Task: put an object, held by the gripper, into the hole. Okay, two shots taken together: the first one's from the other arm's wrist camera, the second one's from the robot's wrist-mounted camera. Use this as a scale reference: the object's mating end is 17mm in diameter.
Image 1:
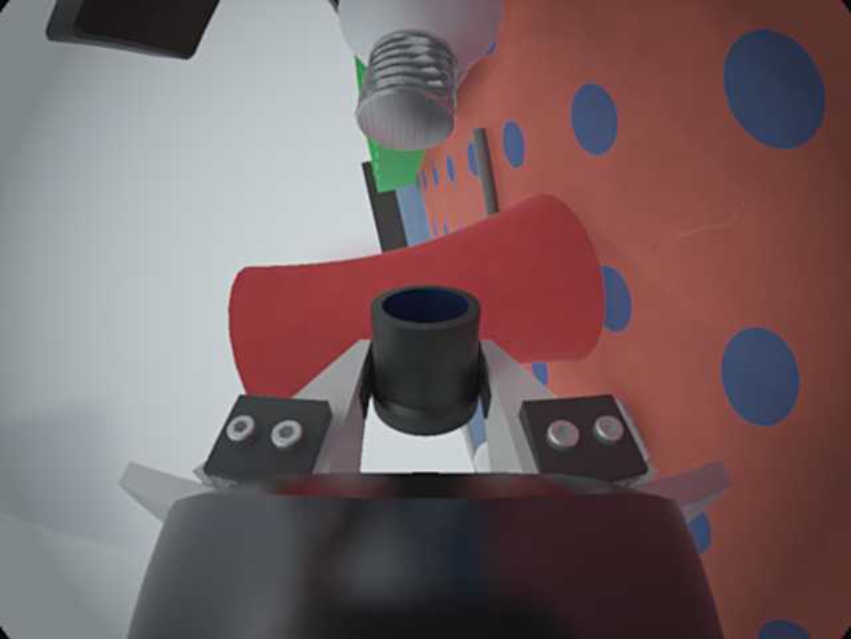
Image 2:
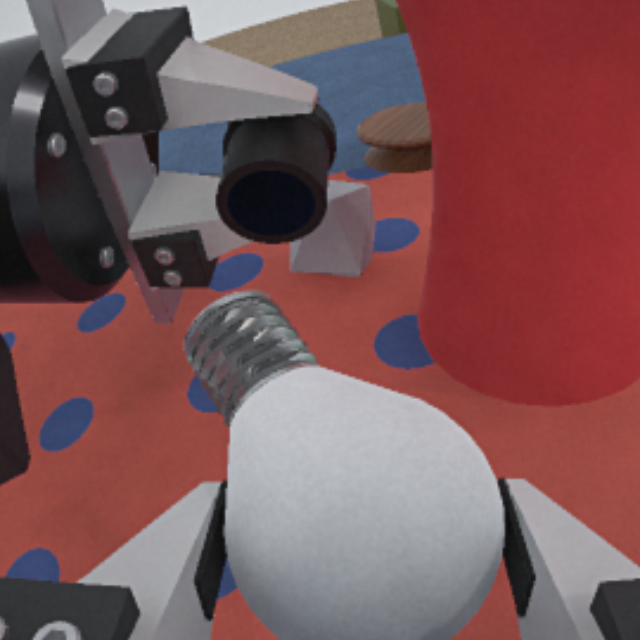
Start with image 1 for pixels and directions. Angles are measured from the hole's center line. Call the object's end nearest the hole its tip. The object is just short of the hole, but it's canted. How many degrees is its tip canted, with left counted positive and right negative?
+4°
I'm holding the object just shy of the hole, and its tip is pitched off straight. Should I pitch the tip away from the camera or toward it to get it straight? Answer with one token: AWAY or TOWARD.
AWAY
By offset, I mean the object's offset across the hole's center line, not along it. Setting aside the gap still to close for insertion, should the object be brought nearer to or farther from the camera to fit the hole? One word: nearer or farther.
farther
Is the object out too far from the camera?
No
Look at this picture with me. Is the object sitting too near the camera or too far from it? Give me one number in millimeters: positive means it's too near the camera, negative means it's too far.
+3.6 mm
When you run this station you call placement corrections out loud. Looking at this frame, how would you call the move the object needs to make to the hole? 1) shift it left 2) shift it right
2
